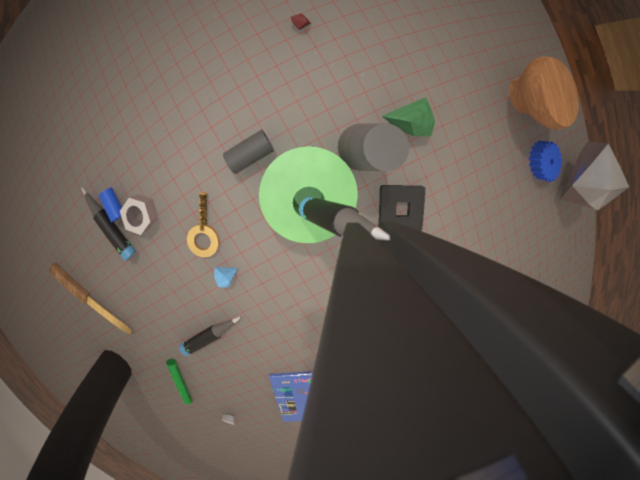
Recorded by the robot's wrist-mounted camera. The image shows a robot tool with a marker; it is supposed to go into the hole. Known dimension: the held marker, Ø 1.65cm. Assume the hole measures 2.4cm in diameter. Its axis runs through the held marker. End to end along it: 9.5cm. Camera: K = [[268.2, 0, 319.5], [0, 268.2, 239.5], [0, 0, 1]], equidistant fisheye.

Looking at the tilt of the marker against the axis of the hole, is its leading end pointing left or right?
Left
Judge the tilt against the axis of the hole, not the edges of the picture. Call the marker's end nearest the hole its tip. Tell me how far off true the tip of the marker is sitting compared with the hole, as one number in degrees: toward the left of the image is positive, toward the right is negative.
16°
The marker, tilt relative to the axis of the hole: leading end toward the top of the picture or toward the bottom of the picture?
Down
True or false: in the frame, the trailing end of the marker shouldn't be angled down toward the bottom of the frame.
False
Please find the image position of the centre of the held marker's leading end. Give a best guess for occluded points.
[310, 208]
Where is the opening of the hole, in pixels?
[309, 202]
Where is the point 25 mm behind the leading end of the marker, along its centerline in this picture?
[323, 213]
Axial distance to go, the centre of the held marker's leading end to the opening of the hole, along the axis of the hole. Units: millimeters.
Hard to tell when looking along the axis: roughly 4 to 25 mm. A side view would help.
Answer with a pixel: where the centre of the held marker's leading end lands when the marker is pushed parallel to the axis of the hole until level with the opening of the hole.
[309, 205]
